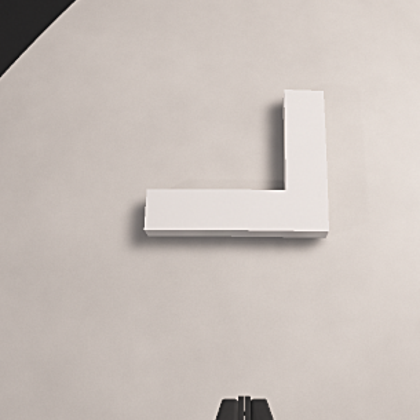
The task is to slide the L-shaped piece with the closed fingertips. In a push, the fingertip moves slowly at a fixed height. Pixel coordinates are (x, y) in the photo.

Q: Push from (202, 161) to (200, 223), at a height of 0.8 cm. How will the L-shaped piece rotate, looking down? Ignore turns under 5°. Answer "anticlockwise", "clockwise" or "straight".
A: anticlockwise
